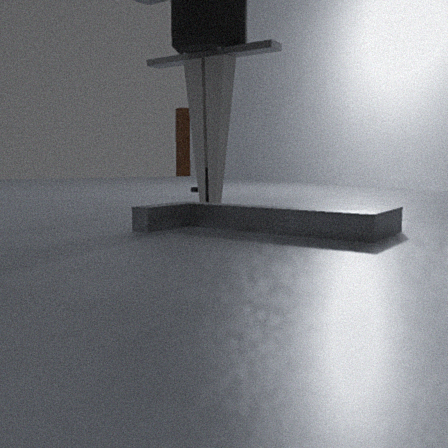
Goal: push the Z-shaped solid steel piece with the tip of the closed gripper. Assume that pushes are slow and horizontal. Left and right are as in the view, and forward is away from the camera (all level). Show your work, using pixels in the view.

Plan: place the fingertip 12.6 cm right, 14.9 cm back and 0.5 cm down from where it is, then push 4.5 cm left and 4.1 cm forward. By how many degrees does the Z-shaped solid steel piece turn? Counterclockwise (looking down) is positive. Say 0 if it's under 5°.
Center of mass: (266, 219)
Path: (430, 234) to (332, 225)
Looking along the push, its line passes 0.1 cm right of the center of mass.
That leaves almost no lever to turn it.
Answer: 0
